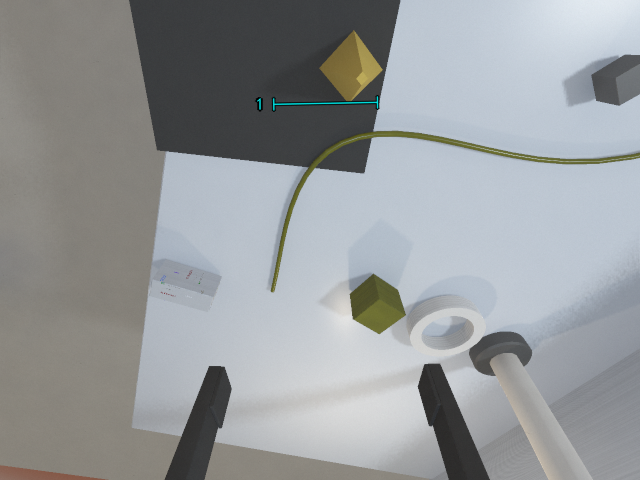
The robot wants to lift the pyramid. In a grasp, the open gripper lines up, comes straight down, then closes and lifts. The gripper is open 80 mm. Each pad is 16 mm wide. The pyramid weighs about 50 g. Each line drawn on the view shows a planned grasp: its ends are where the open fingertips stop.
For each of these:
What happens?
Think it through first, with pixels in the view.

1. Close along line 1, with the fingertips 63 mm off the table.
Open fingertips: (273, 104) and (377, 102)
Way in: clear.
Between the pads: nothing. They close 1 mm to the side of it.
Answer: The fingers miss it, and close on air.
